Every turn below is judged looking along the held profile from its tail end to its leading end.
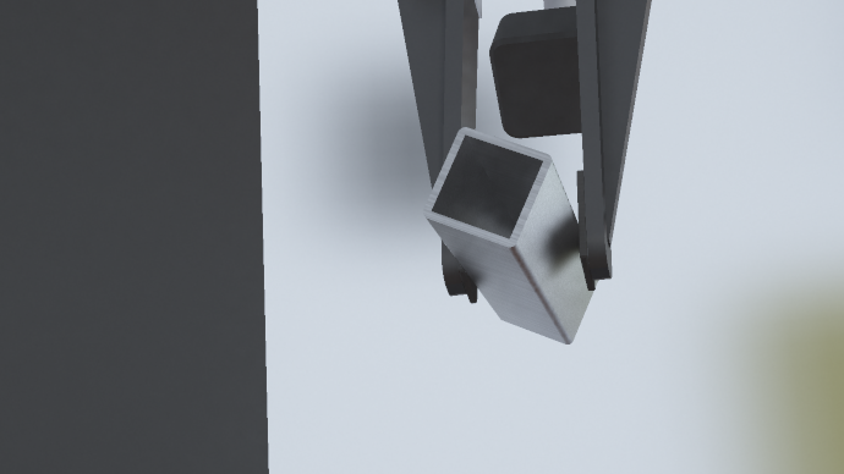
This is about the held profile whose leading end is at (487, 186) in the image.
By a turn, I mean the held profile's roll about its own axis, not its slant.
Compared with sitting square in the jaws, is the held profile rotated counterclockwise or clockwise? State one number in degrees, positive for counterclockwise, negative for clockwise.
27

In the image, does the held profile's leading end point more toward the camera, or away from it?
toward
